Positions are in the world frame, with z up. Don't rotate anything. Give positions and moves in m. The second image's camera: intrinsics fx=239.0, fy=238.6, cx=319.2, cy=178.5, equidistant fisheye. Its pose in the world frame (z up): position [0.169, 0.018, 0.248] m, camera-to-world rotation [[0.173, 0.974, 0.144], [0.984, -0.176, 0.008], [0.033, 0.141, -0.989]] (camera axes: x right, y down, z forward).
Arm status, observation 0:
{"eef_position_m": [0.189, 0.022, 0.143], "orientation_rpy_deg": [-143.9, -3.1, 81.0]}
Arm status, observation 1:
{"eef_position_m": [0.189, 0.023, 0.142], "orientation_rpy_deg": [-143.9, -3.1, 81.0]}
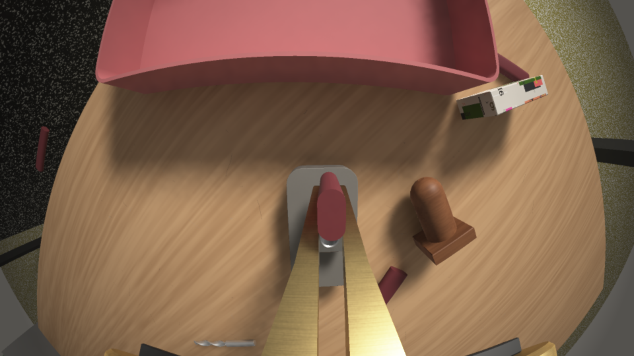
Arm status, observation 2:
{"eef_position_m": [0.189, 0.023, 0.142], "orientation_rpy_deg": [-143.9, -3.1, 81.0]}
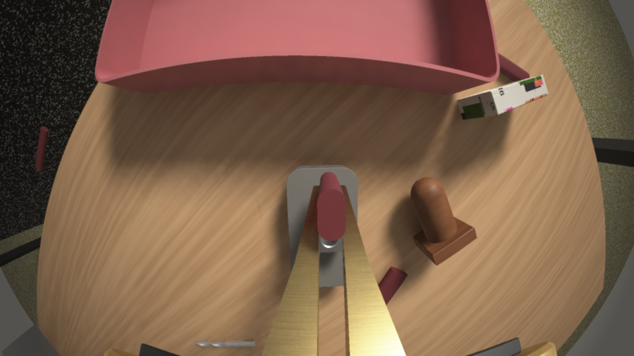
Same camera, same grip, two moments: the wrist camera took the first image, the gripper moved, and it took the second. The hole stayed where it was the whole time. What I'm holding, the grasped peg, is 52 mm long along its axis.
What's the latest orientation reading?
[-143.9, -3.1, 81.0]

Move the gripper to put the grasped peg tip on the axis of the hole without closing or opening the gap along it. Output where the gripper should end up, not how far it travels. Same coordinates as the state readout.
[0.214, 0.020, 0.142]

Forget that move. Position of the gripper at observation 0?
[0.189, 0.022, 0.143]
